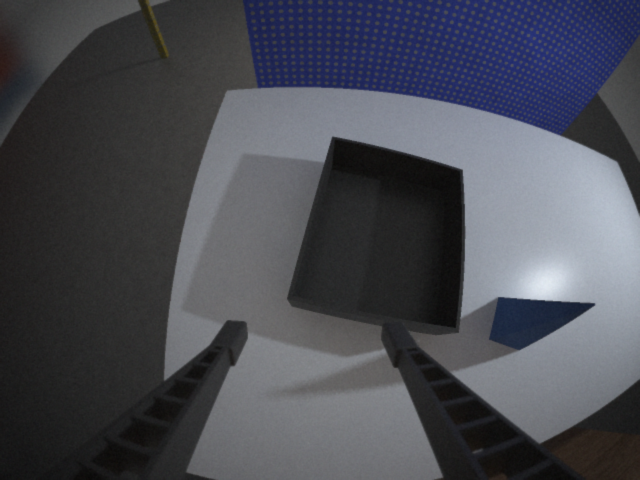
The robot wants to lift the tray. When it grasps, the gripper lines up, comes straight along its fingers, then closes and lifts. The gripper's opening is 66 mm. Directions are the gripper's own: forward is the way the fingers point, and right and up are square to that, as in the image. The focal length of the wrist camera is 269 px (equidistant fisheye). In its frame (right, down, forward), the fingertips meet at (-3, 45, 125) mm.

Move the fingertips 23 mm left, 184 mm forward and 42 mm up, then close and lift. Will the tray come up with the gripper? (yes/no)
yes

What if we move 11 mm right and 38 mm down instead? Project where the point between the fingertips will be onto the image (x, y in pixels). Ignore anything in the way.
(334, 391)

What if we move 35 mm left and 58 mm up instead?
(237, 211)
